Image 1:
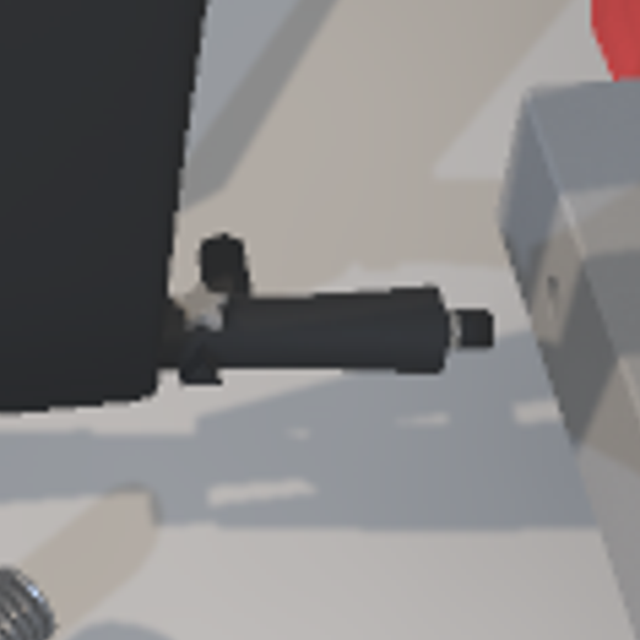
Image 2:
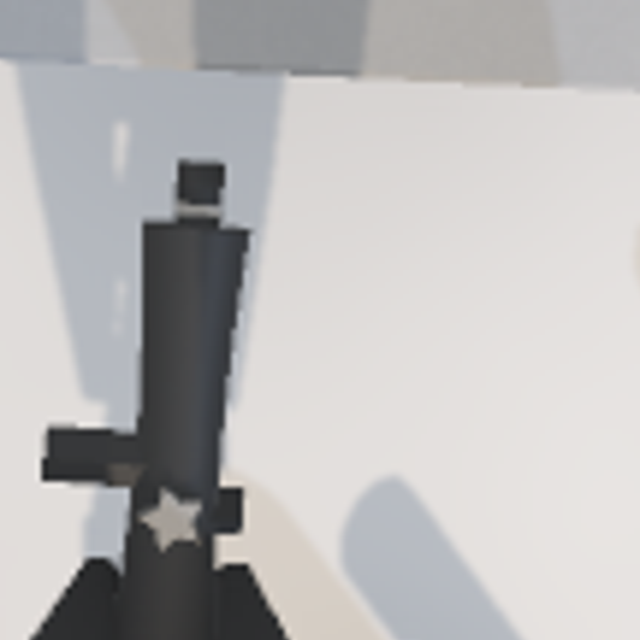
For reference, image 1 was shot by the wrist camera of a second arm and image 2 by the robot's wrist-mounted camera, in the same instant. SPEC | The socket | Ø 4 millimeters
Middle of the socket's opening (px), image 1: (553, 297)
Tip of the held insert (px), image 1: (489, 329)
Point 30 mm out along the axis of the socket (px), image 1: (227, 318)
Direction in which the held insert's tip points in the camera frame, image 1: [1.00, -0.01, 0.01]
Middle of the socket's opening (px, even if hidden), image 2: (149, 62)
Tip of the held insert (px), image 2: (201, 161)
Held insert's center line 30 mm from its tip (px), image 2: (170, 552)
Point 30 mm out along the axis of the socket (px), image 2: (130, 451)
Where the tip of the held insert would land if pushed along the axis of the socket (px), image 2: (206, 66)
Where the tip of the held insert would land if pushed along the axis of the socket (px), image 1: (567, 324)
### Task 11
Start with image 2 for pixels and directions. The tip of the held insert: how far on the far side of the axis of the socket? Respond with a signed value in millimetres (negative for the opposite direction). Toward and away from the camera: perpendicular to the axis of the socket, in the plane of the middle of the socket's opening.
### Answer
-1.5
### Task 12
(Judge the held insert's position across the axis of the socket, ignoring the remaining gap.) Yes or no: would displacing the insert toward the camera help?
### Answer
No
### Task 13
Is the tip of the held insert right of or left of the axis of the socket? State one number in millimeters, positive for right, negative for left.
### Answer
+4.3
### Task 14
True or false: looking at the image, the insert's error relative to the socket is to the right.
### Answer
True
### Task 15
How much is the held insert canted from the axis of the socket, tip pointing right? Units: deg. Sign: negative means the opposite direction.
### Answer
+2
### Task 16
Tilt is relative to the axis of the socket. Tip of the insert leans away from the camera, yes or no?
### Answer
Yes
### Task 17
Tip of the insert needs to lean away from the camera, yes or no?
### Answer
No
